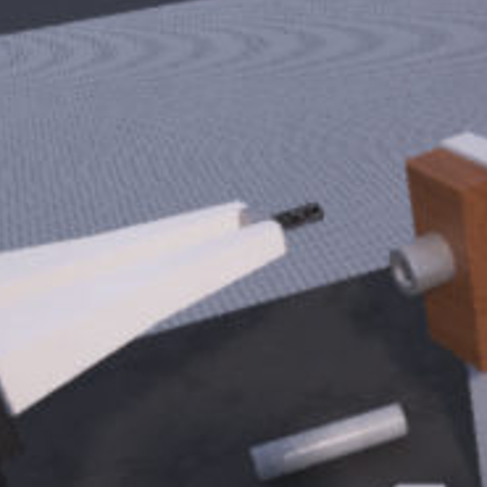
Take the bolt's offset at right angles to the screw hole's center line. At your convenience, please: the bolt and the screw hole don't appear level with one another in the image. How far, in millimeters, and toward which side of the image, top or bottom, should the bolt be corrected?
Toward the bottom, 25.6 mm
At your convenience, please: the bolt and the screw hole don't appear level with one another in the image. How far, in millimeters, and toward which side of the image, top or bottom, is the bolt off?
Toward the top, 25.6 mm
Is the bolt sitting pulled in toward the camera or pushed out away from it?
Pushed out away from the camera, 15.3 mm.
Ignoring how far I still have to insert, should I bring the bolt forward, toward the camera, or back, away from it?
I should bring it forward.
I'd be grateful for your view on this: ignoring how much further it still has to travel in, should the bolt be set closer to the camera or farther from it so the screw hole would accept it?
closer
